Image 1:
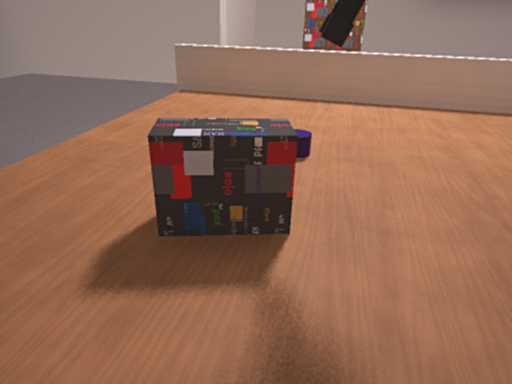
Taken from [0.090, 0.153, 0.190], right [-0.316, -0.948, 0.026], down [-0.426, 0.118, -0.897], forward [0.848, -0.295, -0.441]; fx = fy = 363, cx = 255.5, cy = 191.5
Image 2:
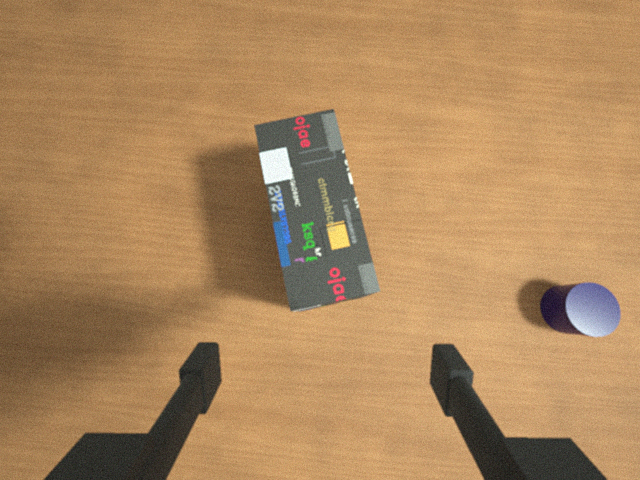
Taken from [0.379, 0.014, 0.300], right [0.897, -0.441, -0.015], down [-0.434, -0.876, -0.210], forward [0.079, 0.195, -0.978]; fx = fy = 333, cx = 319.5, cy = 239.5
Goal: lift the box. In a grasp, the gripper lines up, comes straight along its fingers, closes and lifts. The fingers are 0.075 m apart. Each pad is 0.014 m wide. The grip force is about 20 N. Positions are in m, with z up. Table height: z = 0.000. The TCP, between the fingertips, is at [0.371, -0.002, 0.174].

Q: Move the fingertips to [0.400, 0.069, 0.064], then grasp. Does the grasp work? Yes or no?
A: Yes
